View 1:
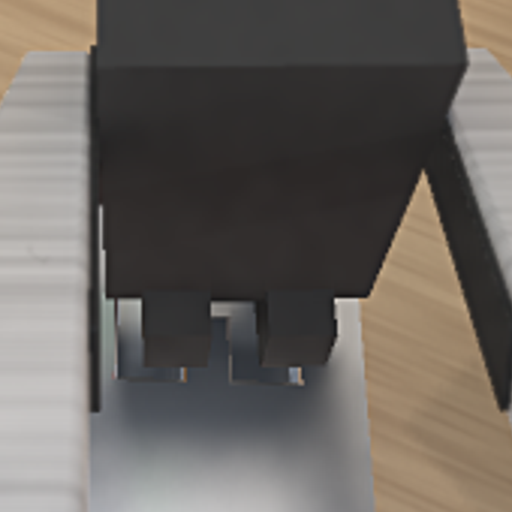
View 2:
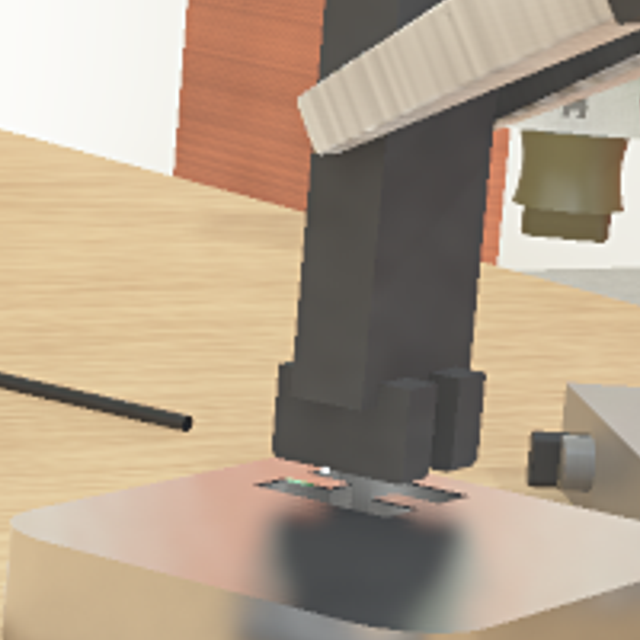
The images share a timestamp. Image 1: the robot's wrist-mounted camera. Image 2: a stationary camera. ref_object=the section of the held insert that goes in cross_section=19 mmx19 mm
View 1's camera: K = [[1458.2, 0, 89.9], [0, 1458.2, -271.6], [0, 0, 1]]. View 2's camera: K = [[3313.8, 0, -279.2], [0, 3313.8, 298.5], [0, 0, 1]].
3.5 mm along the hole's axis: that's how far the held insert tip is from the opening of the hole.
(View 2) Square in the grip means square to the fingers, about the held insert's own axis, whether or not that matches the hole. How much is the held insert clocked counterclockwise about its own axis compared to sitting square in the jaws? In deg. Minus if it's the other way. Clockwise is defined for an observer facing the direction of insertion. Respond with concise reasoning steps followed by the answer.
Across its tip, its midline runs from (313, 448) to (436, 475)
Square in the fingers, that would run from (313, 448) to (436, 475)
So it's rolled about 0°
Final answer: 0
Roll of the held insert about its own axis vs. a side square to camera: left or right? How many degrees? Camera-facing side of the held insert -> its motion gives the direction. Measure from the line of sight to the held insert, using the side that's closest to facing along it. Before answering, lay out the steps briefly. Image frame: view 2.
Across its tip, its midline runs from (313, 448) to (436, 475)
Square to the camera, that would run from (302, 455) to (445, 469)
So it's rolled about 30° left
Final answer: Left, 30°
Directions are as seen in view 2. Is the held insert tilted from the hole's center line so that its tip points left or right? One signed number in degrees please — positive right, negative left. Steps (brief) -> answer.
Tip at (374, 462)
50 mm back along its center line: (410, 74)
If it were straight, that would be at (410, 74)
The difference has a component of 0.0 px right
At about 8.12 px/mm, that's 0.0 / 8.12 = 0.0 mm
Its back end leans asin(0.0 / 50) = 0° that way
Final answer: 0
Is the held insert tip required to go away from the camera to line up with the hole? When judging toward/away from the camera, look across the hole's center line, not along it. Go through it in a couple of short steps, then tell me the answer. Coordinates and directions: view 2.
View 2: tip at (374, 462), hole at (361, 490)
View 1: tip at (228, 276), hole at (206, 286)
Let g be the gap along the axis, d the offset away from view 2's camera, and s the offset to the right in view 2
s ≈ 1.2 mm
In view 2 it looks 3.8 mm out along the axis: 0.98 g + 0.22 d = 3.8
In view 1 it looks 2.2 mm across the axis (right is positive): 0.76 d + 0.65 s = 2.2
Solving: g = 3.5 mm, d = 1.9 mm
Final answer: No
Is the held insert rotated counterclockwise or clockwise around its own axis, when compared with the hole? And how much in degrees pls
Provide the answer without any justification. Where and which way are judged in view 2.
Counterclockwise, 2°
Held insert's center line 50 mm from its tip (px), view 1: (262, 82)
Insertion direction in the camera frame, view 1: [0.02, 0.61, 0.79]
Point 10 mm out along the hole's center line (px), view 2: (368, 414)
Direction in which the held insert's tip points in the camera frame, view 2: [-0.06, 0.98, 0.17]
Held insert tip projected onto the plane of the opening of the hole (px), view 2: (371, 488)
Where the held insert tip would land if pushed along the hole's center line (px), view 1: (226, 286)
